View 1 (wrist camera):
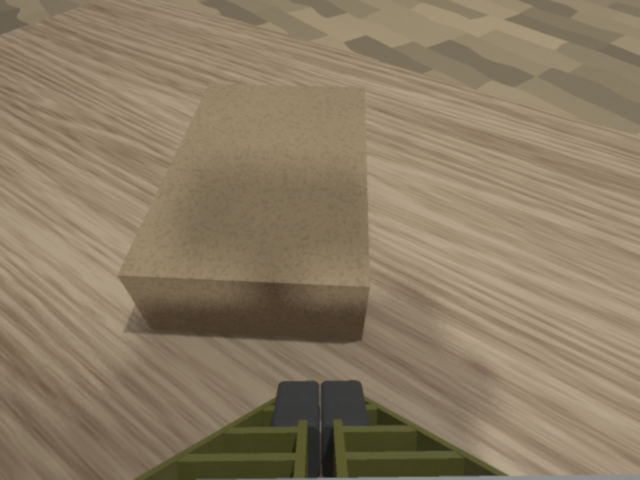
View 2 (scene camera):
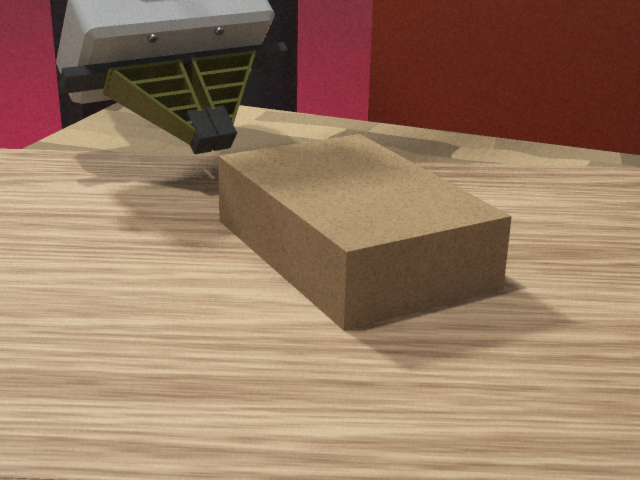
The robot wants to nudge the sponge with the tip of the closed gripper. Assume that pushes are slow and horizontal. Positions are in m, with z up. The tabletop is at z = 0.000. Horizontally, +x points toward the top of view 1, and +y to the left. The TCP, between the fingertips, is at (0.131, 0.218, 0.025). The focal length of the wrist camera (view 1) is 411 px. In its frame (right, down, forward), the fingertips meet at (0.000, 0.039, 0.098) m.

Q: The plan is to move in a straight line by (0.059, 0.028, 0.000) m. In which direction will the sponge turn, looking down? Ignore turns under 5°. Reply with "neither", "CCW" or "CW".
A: CW

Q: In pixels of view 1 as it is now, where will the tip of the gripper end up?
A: (237, 224)

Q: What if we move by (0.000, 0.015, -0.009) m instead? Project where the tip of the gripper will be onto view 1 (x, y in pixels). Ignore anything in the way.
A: (260, 416)

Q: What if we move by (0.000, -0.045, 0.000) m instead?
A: (508, 403)

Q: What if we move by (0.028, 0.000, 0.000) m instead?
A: (320, 304)

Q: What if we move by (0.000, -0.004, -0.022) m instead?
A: (335, 432)
